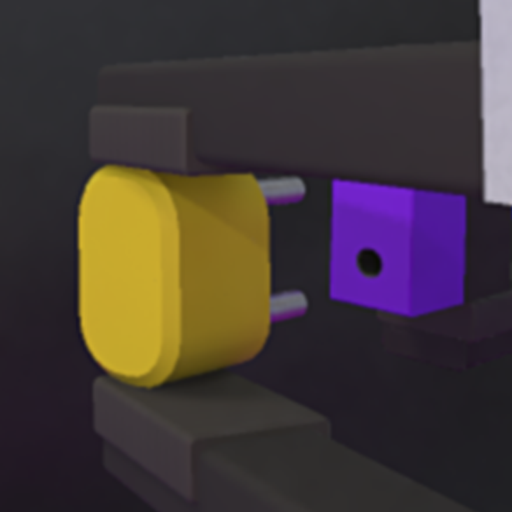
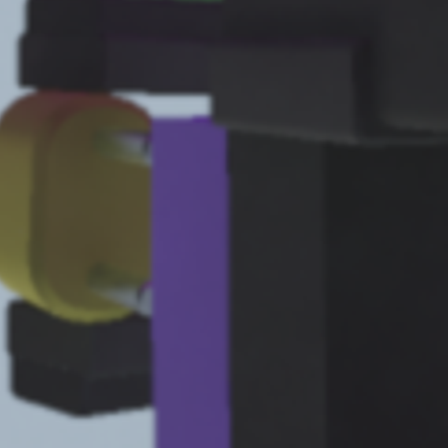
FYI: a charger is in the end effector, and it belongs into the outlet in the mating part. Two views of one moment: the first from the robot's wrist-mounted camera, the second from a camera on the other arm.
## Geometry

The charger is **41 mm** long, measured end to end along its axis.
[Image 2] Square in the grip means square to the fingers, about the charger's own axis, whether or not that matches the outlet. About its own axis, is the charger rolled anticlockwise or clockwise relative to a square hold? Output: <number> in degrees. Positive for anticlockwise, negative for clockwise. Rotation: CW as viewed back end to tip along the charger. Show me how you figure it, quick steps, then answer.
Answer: Across its tip, its midline runs from (152, 315) to (159, 133)
Square in the fingers, that would run from (152, 315) to (159, 133)
So it's rolled about 0°
Final answer: 0
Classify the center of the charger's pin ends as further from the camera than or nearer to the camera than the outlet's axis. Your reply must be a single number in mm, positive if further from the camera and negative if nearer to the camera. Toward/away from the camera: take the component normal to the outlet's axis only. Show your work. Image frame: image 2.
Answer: Tip at (156, 224), outlet at (222, 279)
Gap along the axis ≈ 29.4 mm
Pushed straight in, it lands at (258, 253)
Its miss has a component of 27.4 px further from the camera
Scale that way ≈ 8.23 px/mm
Offset = 27.4 / 8.23 = 3.3 mm
Final answer: +3.3
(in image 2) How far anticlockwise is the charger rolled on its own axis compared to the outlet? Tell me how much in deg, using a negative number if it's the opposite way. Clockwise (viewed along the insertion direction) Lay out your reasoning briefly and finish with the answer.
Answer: Across its tip, its midline runs from (152, 315) to (159, 133)
Matched to the outlet, that would run from (156, 315) to (155, 133)
So it's rolled about 3° anticlockwise
Final answer: +3
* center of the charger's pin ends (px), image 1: (296, 245)
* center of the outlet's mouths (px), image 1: (370, 213)
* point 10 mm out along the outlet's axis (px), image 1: (340, 217)
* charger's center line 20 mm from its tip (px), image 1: (217, 258)
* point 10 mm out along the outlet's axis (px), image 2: (186, 267)
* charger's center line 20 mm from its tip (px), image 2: (98, 208)
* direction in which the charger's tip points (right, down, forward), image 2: [0.35, 0.00, -0.94]
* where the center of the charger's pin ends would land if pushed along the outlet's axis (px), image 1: (391, 230)
